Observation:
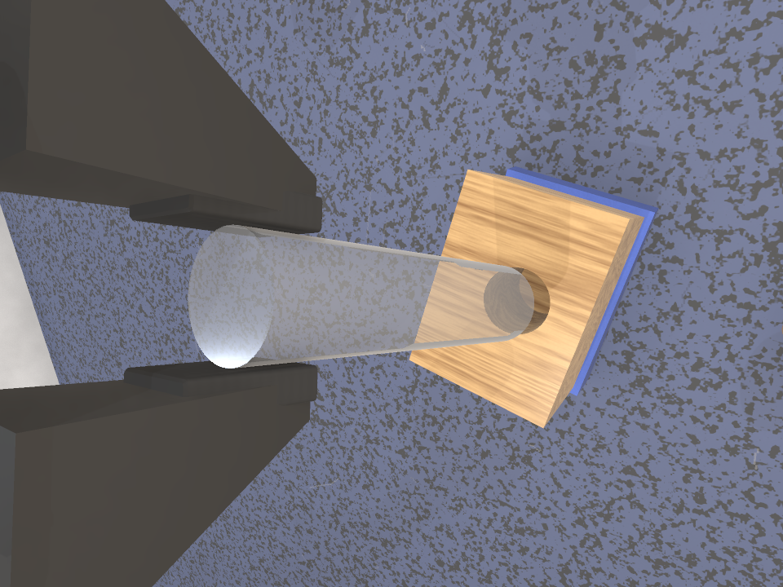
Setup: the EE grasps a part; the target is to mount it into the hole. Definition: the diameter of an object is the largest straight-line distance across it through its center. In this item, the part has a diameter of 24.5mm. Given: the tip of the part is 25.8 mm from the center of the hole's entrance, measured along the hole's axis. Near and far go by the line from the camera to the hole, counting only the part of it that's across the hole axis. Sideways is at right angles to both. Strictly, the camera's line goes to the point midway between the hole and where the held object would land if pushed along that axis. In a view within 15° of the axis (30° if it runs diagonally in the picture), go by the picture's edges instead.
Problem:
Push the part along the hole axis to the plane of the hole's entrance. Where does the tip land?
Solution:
(522, 292)

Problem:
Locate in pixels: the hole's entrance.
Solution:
(515, 301)

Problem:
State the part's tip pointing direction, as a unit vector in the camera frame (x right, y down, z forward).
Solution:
[0.61, 0.03, 0.79]

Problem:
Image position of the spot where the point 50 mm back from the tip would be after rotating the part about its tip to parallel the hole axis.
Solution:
(431, 334)

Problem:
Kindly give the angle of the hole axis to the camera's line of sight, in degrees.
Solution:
19°

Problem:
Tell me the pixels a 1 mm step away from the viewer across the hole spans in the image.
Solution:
2.6

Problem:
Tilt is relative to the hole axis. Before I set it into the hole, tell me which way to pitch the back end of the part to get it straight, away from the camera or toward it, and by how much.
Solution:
Toward the camera by 3°

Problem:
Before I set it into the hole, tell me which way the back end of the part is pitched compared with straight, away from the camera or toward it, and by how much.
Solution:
Away from the camera by 3°

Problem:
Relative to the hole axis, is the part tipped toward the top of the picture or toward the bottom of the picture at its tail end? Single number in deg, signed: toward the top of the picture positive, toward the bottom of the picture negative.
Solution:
12

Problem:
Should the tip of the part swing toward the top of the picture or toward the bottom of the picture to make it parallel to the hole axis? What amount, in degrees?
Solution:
up, 12°

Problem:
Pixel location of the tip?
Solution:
(499, 303)

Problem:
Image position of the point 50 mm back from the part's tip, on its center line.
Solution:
(408, 301)

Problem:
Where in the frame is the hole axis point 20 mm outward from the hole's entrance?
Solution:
(497, 309)

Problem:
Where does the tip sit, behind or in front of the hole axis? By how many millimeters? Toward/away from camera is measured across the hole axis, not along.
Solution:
in front, 3.7 mm

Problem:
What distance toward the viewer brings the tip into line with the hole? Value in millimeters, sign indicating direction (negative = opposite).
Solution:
-3.7

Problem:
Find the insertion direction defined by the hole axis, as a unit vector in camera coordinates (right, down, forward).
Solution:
[0.50, -0.13, 0.85]

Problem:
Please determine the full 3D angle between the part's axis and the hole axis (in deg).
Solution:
12°
